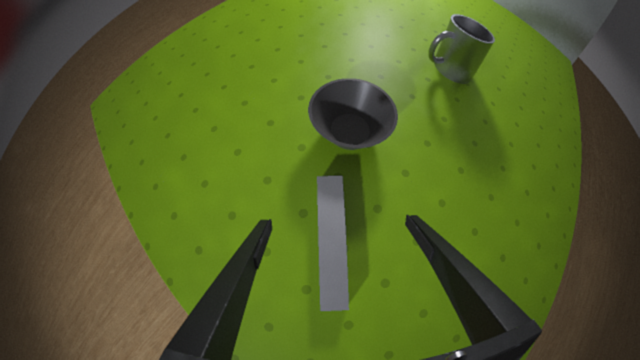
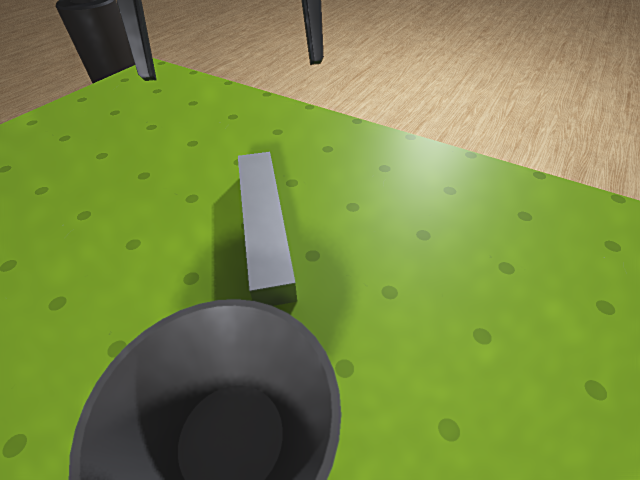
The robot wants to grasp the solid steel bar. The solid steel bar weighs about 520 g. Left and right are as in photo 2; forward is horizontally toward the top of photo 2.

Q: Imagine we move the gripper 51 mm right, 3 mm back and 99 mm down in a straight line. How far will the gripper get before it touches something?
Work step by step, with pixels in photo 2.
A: Path of the gripper's tip: (234, 70) to (334, 216)
Height above the table: 111 mm to 12 mm
After 102 mm, a finger hits the solid steel bar at (270, 215).
Answer: About 102 mm
